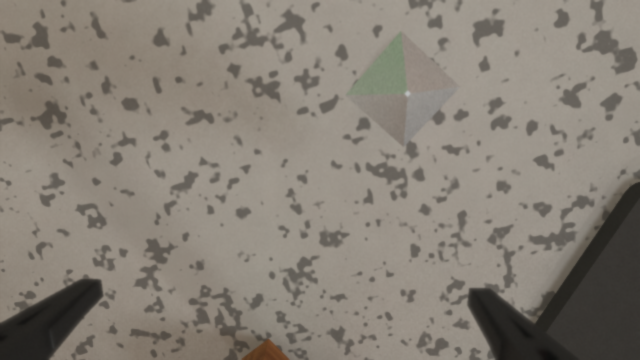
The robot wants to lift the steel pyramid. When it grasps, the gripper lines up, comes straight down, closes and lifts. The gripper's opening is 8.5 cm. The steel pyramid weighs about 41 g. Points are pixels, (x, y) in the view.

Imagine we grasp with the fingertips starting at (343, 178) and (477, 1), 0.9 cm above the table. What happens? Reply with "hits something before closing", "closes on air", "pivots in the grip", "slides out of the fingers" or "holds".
slides out of the fingers
